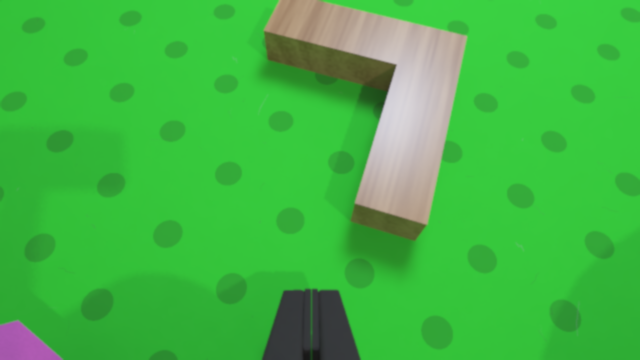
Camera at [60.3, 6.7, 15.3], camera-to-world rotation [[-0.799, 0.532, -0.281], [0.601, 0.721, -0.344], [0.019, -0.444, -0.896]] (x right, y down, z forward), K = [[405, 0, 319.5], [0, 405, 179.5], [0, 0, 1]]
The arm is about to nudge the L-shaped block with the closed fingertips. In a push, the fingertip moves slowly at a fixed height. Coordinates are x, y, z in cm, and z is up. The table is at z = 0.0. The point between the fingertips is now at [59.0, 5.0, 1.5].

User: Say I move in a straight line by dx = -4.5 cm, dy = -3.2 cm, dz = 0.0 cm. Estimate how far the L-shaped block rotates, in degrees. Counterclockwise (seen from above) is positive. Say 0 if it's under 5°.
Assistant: 0

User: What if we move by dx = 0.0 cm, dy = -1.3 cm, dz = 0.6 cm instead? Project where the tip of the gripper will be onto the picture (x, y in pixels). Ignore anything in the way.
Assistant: [288, 272]
